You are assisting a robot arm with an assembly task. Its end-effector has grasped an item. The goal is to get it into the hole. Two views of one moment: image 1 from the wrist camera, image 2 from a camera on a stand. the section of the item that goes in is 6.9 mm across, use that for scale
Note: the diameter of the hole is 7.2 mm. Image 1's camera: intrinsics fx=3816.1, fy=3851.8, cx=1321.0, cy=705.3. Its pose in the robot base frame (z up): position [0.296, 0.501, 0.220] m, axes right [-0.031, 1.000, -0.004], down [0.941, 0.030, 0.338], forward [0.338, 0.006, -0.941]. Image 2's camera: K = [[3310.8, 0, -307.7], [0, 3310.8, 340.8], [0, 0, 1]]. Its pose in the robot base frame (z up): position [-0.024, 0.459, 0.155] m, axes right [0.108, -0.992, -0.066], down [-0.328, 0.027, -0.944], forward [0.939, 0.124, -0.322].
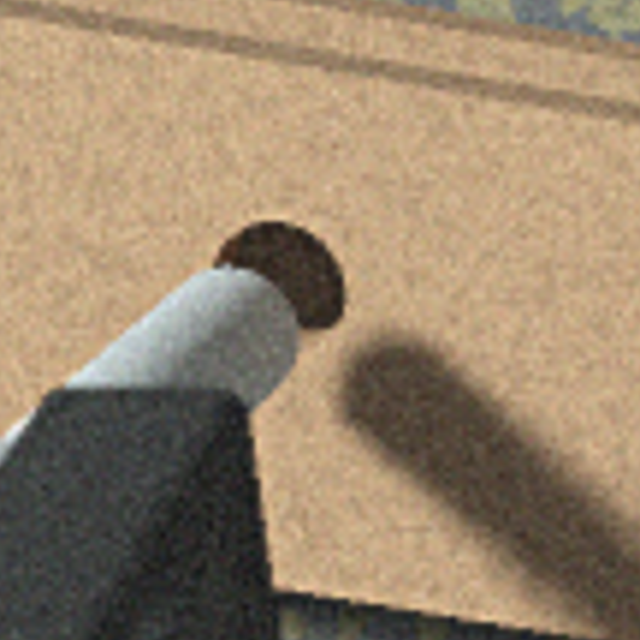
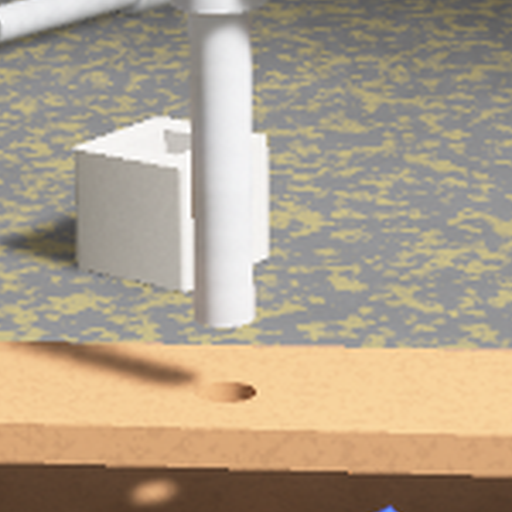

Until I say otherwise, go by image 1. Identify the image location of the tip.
(232, 333)
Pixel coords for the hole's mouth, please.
(278, 288)
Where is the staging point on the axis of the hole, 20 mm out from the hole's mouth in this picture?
(170, 386)
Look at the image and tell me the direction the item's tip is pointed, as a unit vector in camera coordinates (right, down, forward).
[0.00, -0.34, 0.94]
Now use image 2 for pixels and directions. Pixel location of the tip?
(223, 317)
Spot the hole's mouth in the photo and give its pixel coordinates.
(225, 392)
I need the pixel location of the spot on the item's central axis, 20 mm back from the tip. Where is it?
(221, 152)
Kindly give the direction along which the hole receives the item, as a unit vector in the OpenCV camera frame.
[0.07, 0.94, 0.32]
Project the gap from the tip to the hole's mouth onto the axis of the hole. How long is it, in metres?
0.0092 m
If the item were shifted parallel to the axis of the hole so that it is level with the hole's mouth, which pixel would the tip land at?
(224, 391)
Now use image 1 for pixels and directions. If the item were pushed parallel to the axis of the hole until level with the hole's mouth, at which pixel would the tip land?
(279, 291)
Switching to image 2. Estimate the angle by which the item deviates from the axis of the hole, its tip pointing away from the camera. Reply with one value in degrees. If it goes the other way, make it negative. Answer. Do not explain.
0
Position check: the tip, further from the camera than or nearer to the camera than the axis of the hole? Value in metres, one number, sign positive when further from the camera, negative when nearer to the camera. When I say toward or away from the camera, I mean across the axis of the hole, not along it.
0.0002
